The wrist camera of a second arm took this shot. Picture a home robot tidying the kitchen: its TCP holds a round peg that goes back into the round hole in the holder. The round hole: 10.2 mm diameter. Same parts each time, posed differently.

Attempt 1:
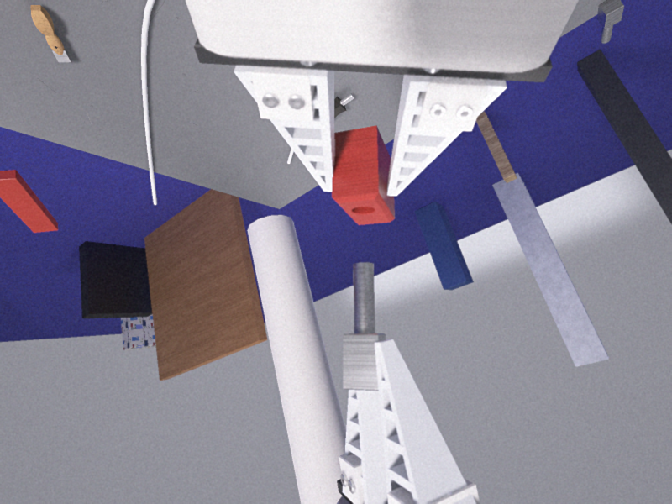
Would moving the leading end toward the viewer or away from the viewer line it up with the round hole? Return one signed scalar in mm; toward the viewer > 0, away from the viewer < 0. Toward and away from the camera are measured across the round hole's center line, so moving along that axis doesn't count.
+1

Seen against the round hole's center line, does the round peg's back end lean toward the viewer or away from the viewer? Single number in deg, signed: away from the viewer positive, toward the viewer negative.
+1

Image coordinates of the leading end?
(363, 264)

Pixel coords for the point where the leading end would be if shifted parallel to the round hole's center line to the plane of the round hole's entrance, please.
(362, 211)

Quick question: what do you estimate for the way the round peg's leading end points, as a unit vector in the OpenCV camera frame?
[-0.01, -0.97, 0.23]

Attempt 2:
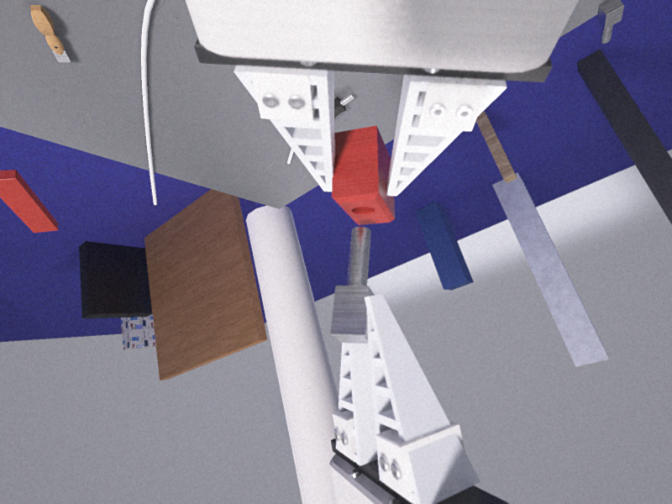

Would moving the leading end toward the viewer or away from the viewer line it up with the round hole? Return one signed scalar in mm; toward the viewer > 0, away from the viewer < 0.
+9

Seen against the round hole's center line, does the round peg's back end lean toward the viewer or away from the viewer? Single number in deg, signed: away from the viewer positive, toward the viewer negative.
-11

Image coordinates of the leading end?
(361, 231)

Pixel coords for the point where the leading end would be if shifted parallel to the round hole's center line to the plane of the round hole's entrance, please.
(361, 217)

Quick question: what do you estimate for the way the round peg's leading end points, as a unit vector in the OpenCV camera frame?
[0.09, -0.90, 0.43]

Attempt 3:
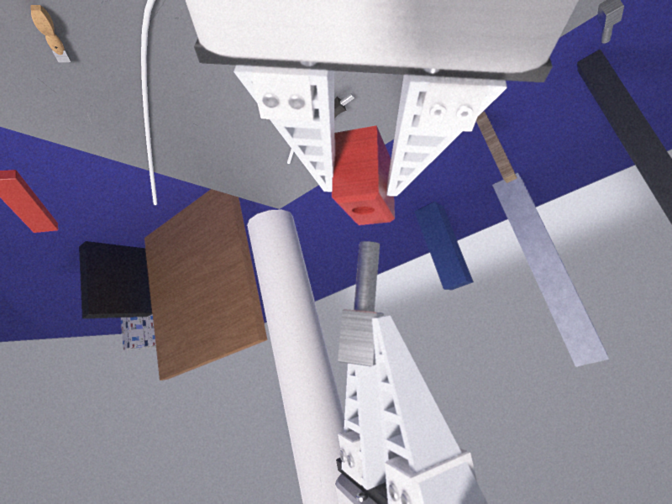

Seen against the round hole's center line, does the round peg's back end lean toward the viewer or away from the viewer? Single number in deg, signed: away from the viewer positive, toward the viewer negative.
+4

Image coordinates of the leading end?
(369, 243)

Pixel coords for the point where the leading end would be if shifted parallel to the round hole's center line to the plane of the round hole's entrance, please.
(368, 210)

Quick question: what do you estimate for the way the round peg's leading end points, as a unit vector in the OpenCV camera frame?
[0.09, -0.98, 0.18]
